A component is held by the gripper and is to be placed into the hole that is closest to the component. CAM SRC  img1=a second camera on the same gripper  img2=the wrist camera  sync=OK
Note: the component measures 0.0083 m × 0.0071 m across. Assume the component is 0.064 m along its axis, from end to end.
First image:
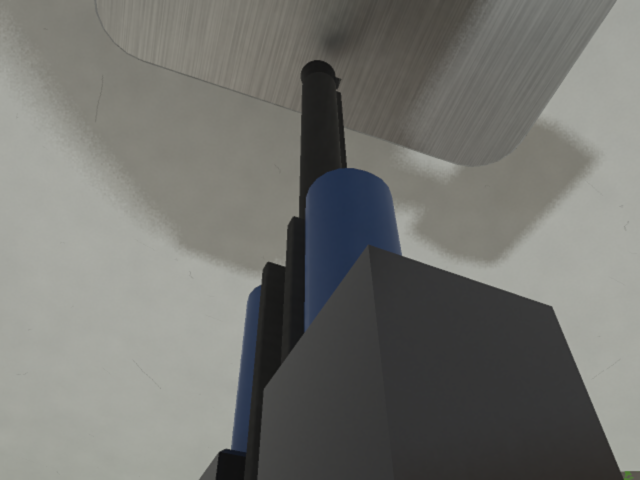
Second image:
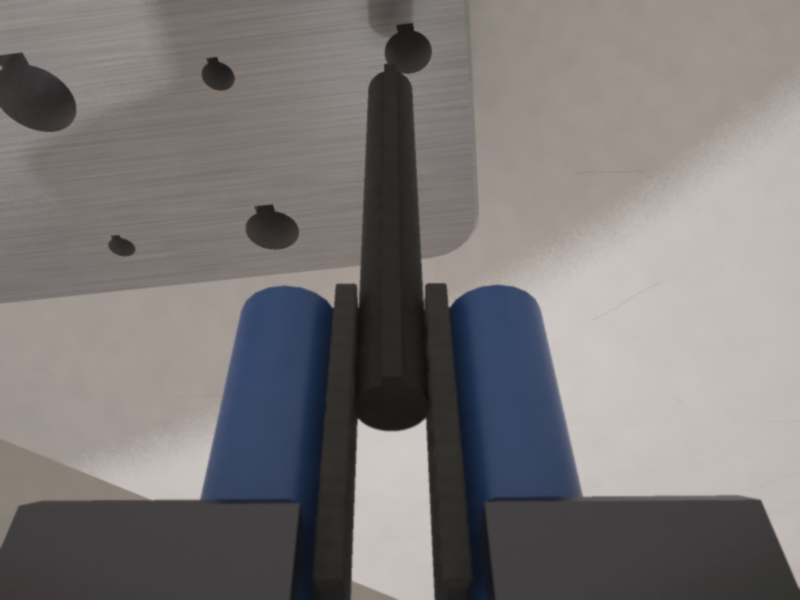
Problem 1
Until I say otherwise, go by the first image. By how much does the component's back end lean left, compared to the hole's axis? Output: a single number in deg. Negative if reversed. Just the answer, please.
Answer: -6
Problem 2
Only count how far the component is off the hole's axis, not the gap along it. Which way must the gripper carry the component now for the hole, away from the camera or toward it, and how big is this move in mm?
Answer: Away from the camera, 3.2 mm.
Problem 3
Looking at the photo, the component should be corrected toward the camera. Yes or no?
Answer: No
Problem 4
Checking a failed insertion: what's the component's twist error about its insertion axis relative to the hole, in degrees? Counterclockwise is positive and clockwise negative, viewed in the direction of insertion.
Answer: -7°
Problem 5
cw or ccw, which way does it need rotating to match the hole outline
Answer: ccw
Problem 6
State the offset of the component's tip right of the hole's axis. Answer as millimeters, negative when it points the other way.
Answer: 0.6
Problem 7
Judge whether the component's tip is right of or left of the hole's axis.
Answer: right
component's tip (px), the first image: (318, 87)
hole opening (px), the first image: (318, 77)
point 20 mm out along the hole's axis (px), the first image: (309, 121)
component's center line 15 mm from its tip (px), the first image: (319, 126)
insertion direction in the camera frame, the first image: [0.09, -0.66, 0.74]
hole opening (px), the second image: (408, 52)
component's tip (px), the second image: (390, 91)
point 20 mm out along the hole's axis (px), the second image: (413, 121)
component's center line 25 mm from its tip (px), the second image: (390, 179)
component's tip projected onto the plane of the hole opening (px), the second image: (388, 53)
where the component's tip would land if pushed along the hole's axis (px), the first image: (323, 64)
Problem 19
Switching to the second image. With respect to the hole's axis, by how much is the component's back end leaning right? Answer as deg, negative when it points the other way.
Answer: -1
